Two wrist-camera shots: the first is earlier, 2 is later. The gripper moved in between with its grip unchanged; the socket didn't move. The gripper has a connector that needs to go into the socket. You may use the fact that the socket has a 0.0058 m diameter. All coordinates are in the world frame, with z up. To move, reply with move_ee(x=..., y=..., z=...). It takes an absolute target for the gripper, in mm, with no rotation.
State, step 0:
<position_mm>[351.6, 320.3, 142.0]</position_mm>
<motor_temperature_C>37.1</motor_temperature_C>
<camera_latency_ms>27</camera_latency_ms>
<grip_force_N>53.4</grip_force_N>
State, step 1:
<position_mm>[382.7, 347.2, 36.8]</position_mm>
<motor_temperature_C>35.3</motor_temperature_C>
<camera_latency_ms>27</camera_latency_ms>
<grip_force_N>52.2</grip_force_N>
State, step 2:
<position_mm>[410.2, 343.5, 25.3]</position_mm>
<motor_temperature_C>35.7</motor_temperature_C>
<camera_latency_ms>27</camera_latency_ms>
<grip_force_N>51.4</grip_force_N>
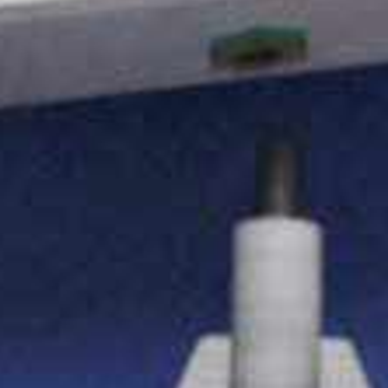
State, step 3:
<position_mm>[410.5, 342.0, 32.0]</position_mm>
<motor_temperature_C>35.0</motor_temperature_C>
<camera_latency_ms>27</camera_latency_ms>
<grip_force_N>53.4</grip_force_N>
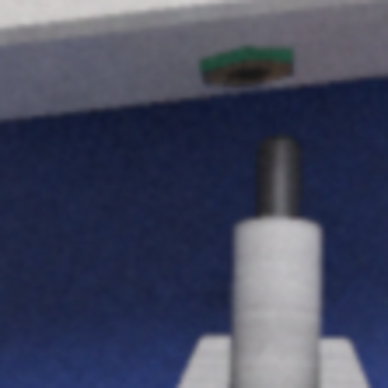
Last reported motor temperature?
35.0 C
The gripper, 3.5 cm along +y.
move_ee(x=410.5, y=377.0, z=32.0)
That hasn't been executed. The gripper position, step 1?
[382.7, 347.2, 36.8]
